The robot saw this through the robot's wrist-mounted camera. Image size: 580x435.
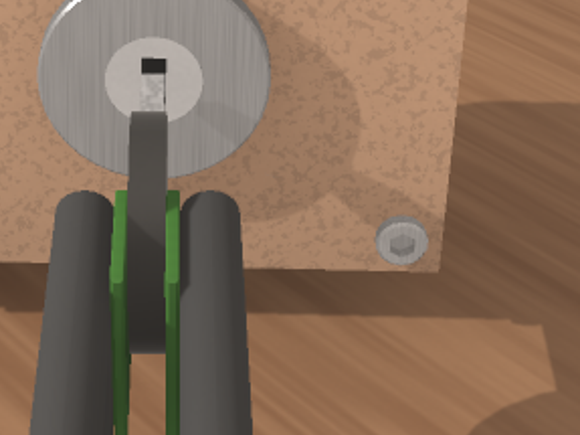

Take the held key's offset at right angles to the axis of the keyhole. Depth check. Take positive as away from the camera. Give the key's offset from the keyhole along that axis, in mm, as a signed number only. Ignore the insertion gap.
-0.9
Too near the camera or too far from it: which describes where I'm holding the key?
Too near the camera.
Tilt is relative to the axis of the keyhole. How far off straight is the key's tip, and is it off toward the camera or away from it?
2°, toward the camera
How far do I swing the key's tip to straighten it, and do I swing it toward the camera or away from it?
2°, away from the camera
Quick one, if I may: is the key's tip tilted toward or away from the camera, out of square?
Toward
